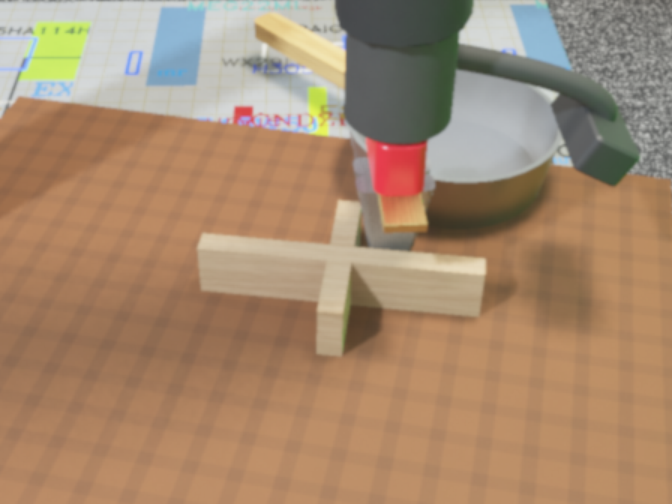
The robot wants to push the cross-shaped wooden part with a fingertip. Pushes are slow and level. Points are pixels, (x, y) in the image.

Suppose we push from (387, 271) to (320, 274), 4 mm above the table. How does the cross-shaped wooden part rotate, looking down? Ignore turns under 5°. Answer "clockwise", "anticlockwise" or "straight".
anticlockwise

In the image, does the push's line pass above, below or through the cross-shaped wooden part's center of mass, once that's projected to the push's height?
Above it

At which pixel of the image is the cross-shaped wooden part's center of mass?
(340, 274)

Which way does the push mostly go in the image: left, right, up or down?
left
